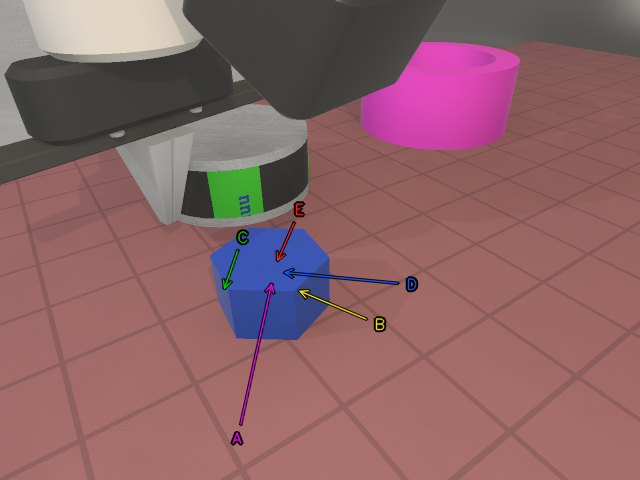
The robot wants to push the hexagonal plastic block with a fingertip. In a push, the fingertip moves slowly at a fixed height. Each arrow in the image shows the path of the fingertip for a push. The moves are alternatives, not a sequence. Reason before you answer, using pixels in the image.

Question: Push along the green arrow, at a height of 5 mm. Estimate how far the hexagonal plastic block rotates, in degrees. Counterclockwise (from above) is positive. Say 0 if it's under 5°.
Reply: Center of mass: (271, 280)
Path: (237, 250) to (224, 288)
Looking along the push, its line passes 19 mm right of the center of mass.
Pushing on the right turns it counterclockwise.
Answer: 29

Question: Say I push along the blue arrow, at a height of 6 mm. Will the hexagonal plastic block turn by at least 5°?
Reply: Center of mass: (271, 280)
Path: (397, 283) to (284, 272)
Looking along the push, its line passes 12 mm right of the center of mass.
Pushing on the right turns it counterclockwise.
Answer: Yes.
